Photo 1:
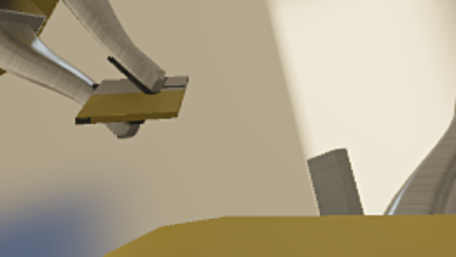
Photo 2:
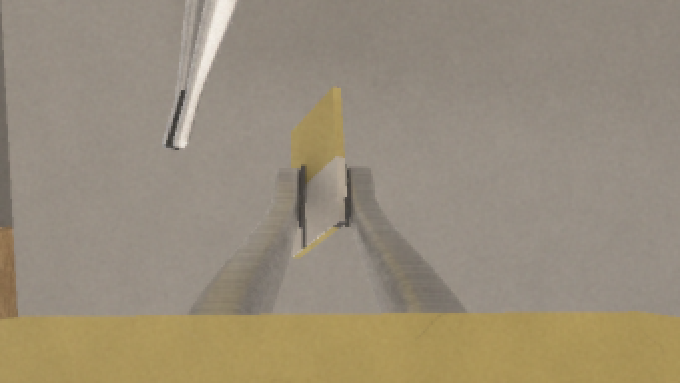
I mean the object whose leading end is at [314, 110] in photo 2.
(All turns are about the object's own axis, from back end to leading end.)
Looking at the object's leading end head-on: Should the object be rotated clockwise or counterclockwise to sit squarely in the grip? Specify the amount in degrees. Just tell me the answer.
27 degrees clockwise
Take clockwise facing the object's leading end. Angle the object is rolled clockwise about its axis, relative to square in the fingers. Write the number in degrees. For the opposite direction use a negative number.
-27
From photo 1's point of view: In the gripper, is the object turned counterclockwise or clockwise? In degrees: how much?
27 degrees counterclockwise
